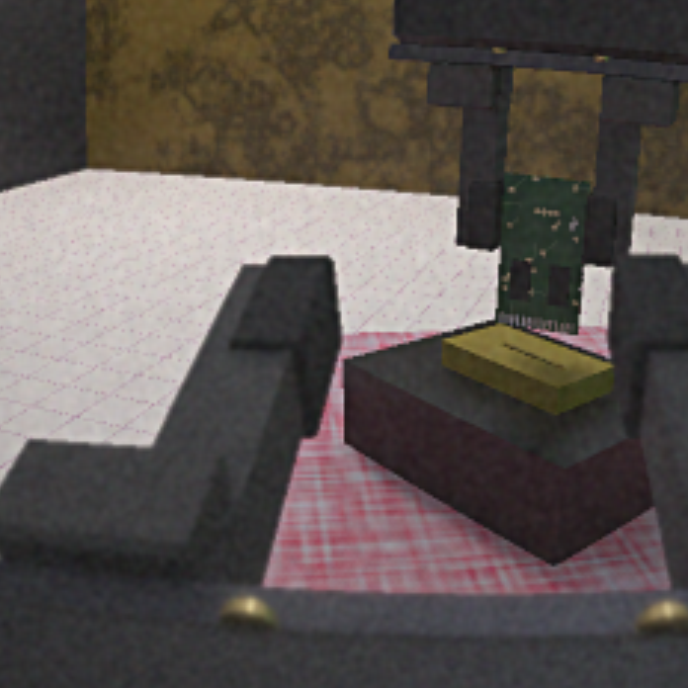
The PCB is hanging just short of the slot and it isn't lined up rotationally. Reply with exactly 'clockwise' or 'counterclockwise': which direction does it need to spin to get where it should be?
clockwise
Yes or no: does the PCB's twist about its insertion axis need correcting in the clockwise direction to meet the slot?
Yes
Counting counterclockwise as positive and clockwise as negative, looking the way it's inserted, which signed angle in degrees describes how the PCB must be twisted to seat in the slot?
-26.9°
